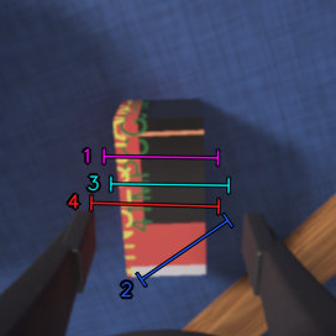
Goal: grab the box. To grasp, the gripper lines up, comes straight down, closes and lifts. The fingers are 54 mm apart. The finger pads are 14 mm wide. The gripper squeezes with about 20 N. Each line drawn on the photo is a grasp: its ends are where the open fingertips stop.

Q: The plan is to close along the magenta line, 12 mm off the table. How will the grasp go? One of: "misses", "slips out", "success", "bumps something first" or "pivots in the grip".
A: success
